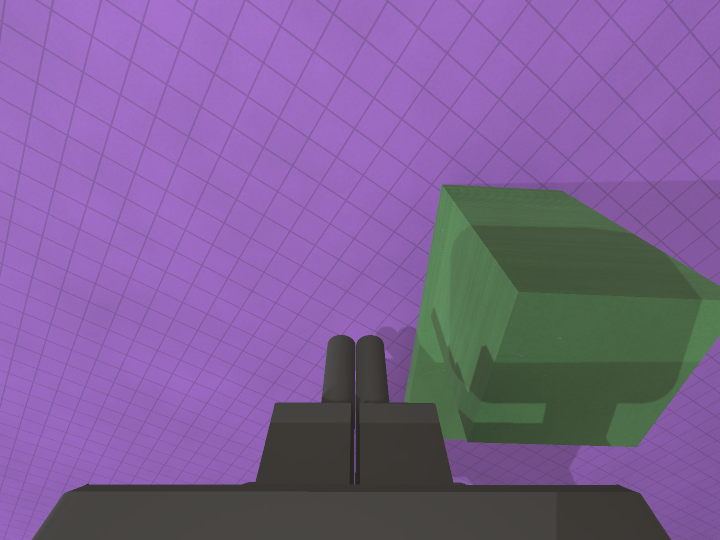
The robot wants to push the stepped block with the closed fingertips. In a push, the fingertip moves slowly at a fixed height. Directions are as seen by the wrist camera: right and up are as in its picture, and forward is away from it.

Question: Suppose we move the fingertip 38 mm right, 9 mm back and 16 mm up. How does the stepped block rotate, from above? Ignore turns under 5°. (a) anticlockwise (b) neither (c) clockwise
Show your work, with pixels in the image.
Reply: The push goes from (355, 346) to (478, 299).
In the image, it goes mostly right.
The center of mass is at (504, 316). Projected to the push's height, it's at (512, 330).
The push's line passes above the center of mass.
Pushing right, above the center of mass, turns it clockwise.
Answer: c
